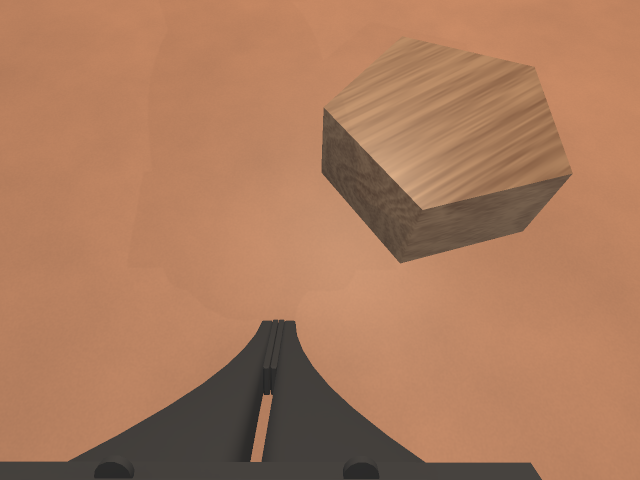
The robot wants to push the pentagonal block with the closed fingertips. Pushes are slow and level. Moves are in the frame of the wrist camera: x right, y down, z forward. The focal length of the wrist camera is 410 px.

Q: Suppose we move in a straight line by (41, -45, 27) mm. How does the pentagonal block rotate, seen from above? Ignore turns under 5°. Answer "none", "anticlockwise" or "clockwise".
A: none

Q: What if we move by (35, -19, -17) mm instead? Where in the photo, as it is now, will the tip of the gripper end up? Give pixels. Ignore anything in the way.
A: (405, 271)

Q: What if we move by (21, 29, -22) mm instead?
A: (353, 469)
